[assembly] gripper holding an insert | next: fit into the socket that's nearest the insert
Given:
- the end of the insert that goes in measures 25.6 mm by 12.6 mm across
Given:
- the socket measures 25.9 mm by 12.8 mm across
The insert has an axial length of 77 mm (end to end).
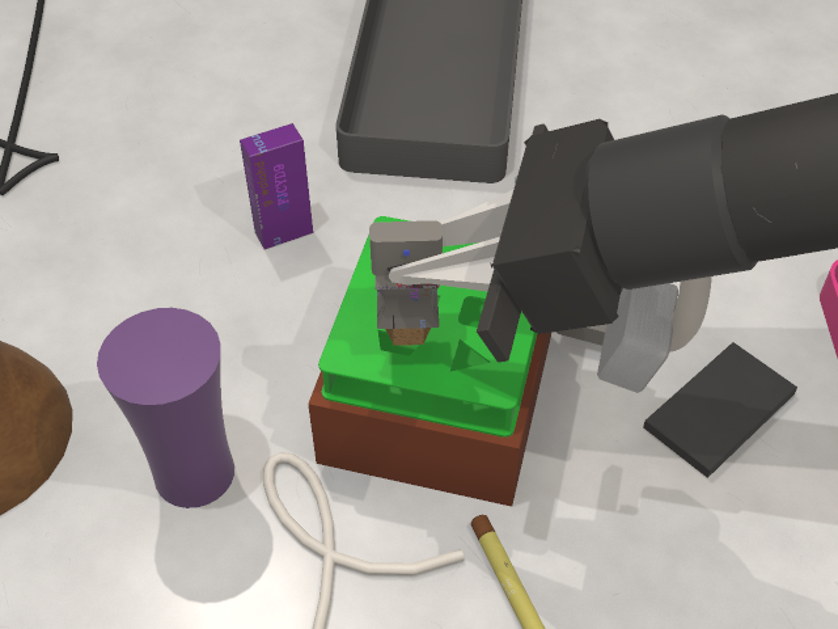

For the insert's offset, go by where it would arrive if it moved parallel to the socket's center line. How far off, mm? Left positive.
-5 mm
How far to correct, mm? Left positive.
5 mm
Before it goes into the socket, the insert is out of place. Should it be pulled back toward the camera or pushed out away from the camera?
Pushed out
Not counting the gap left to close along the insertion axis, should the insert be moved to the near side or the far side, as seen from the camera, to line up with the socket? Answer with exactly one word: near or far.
far
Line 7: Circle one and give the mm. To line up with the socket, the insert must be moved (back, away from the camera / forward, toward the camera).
Back, away from the camera, 2 mm
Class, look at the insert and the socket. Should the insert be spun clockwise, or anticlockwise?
clockwise
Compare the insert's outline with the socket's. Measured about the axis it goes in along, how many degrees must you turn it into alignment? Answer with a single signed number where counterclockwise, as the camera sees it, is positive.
-16 degrees
